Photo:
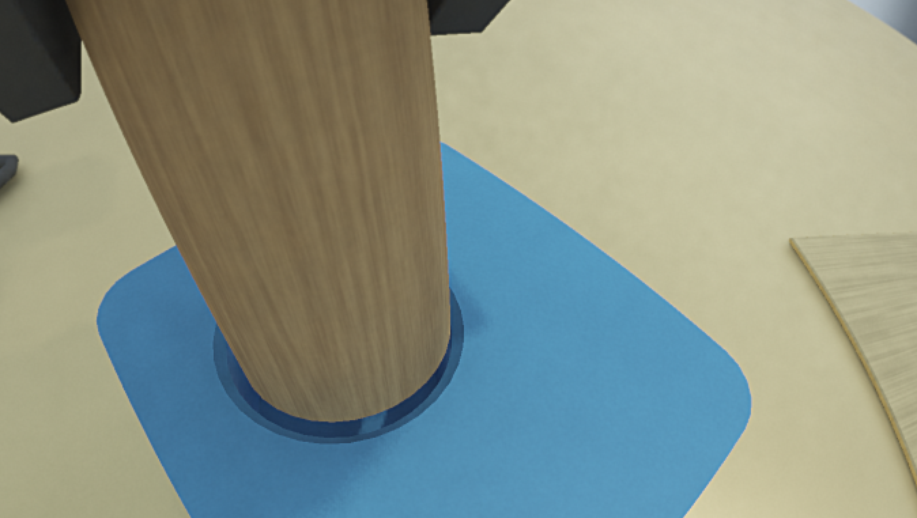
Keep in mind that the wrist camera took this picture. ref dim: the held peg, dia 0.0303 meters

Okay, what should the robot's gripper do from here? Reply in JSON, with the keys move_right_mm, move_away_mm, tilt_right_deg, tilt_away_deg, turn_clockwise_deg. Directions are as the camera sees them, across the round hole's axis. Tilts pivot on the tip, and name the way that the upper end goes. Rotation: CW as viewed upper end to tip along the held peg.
{"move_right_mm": -0.9, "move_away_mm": 3.3, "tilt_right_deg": 5, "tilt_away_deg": -5, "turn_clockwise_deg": 0}
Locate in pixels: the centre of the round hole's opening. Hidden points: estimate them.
(336, 326)
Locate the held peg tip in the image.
(342, 327)
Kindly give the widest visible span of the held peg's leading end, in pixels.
213
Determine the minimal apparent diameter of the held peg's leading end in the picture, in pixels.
162
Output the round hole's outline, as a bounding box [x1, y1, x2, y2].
[224, 244, 452, 432]
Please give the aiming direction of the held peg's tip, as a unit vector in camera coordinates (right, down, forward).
[0.16, 0.66, 0.74]
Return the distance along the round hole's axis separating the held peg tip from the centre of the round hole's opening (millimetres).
3.8
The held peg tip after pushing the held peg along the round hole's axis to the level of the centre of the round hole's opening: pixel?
(344, 343)
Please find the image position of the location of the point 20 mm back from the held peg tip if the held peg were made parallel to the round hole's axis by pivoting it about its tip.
(327, 222)
